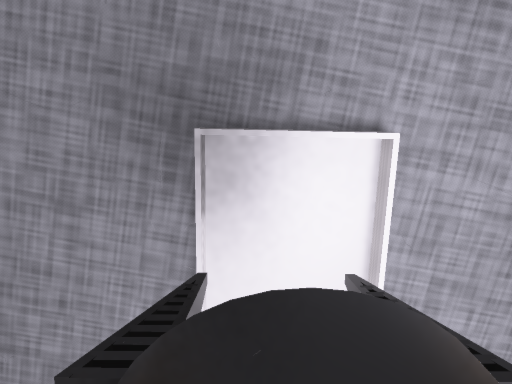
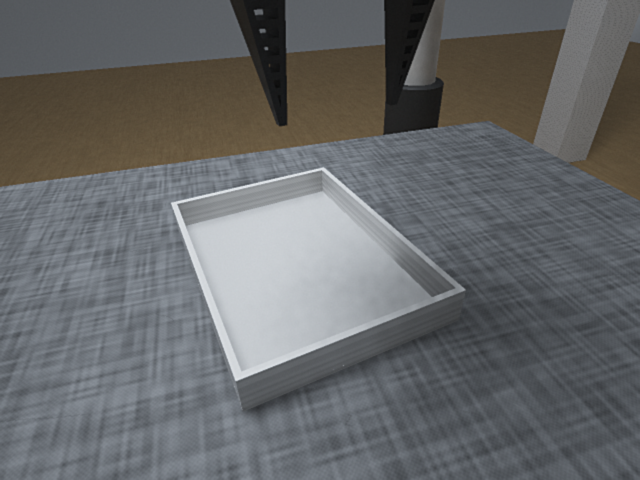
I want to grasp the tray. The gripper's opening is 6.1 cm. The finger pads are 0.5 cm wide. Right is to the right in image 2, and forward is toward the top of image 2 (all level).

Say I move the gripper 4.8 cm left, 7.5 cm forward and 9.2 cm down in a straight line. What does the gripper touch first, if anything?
Nothing
